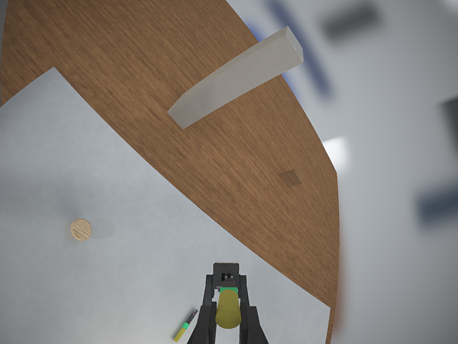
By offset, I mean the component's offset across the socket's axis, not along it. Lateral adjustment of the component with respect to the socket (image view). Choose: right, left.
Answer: Left
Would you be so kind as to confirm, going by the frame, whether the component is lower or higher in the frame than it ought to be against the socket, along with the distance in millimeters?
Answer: Lower, 1.7 mm
